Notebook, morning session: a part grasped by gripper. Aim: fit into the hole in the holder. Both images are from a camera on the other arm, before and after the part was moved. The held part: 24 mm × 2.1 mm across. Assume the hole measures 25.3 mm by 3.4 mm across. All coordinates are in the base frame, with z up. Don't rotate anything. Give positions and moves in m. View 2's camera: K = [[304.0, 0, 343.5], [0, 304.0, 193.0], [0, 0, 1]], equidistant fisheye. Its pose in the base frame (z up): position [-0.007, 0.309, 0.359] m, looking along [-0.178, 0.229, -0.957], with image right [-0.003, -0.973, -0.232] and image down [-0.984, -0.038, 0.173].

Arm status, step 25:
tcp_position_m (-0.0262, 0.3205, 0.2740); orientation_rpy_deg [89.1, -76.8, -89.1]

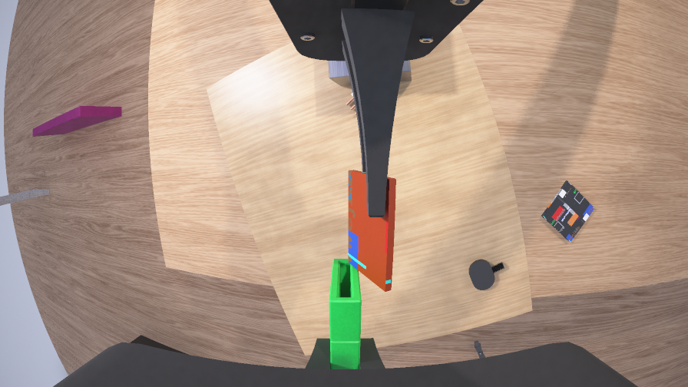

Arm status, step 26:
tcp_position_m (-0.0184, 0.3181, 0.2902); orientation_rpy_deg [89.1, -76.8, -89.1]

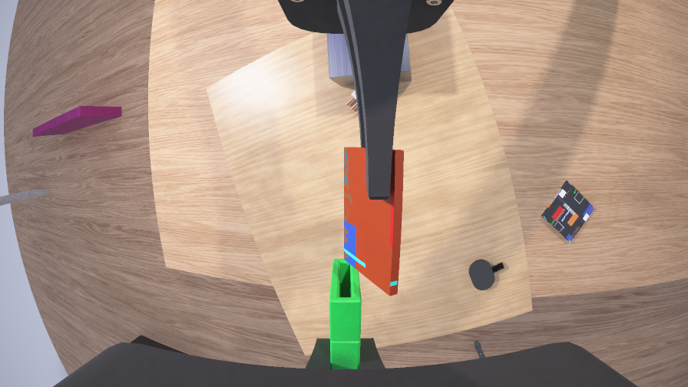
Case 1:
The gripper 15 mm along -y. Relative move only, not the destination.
(0.0000, -0.0150, 0.0000)
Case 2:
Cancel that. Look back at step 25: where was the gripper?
(-0.0262, 0.3205, 0.2740)
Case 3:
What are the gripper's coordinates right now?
(-0.0184, 0.3181, 0.2902)
